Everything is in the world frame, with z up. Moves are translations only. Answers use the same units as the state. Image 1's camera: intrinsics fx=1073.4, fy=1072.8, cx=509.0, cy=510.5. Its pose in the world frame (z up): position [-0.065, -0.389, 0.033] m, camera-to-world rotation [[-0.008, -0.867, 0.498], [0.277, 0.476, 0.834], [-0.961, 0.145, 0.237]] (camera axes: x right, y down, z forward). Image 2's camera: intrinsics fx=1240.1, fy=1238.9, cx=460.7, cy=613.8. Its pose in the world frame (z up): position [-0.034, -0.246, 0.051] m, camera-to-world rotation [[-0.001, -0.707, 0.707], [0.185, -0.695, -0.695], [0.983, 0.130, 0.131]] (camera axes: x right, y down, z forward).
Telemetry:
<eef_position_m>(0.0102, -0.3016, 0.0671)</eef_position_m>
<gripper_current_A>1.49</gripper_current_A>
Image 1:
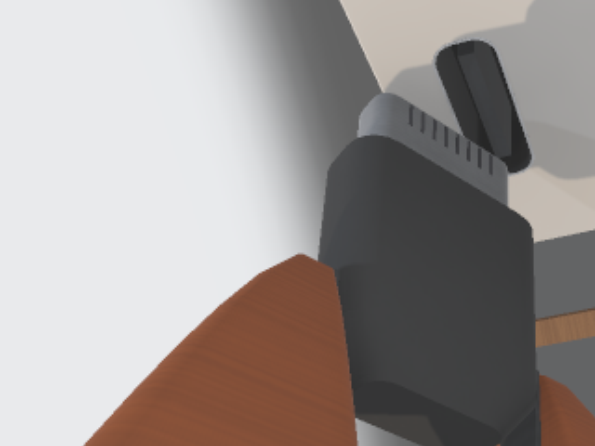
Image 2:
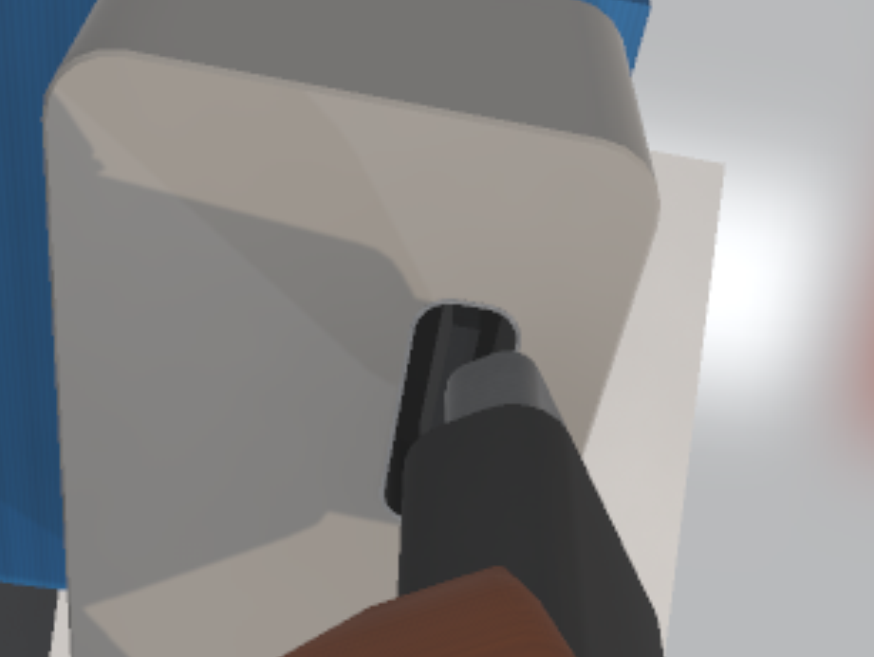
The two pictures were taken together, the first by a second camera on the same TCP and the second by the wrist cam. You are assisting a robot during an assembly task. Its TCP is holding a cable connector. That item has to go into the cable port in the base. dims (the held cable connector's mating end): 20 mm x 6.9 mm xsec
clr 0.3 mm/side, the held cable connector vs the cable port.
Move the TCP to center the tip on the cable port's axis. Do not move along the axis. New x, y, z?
(0.0102, -0.3019, 0.0605)

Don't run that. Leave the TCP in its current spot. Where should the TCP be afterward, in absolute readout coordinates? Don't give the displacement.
(0.0102, -0.3016, 0.0671)
